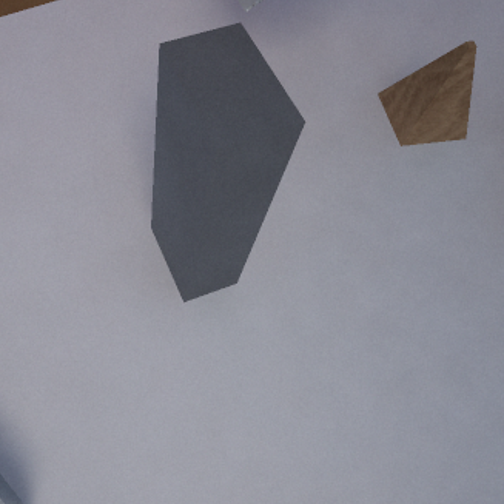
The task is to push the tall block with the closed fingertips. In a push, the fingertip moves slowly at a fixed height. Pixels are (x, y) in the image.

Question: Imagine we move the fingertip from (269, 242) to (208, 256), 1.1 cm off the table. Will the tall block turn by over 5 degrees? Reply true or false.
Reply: true
